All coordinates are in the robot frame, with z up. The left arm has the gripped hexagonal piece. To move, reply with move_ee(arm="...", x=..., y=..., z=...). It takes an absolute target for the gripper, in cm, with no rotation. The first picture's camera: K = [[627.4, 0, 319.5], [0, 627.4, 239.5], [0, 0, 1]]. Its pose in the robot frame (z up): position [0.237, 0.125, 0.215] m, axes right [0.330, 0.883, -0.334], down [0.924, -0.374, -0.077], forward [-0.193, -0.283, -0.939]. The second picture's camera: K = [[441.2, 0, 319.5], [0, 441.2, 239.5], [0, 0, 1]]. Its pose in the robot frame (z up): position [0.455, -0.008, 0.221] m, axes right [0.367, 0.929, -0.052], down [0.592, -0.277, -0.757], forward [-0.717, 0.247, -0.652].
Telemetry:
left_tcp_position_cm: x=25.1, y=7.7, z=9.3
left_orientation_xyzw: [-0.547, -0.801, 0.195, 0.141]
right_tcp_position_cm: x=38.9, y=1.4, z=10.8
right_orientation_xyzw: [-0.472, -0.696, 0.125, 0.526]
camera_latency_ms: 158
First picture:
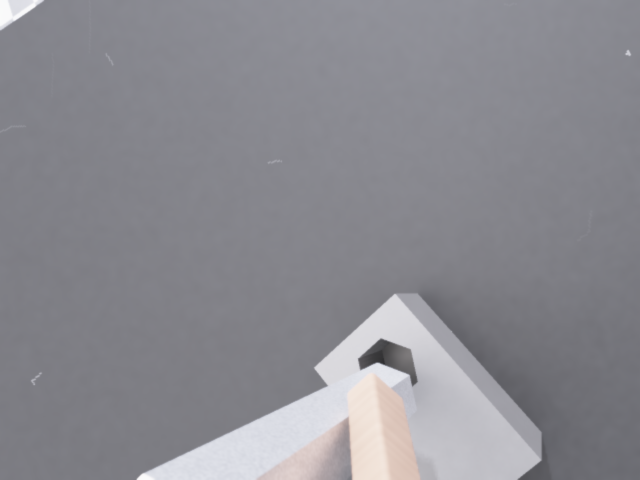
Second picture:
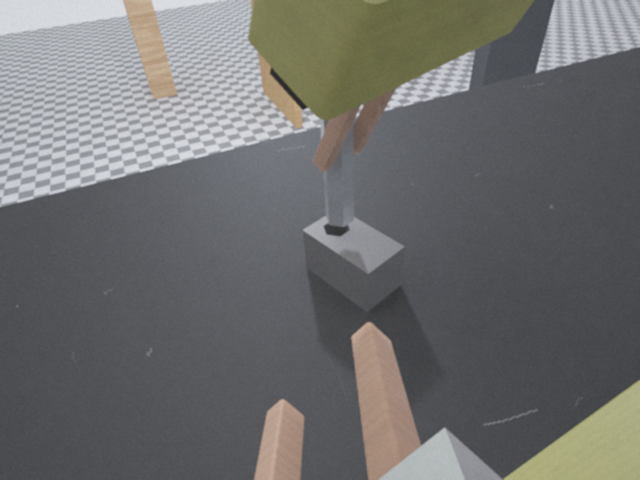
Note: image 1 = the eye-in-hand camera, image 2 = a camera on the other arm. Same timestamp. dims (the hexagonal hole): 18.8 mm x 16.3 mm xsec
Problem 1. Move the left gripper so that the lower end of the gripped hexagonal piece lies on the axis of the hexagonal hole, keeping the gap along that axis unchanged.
move_ee(arm="left", x=24.5, y=7.7, z=9.3)
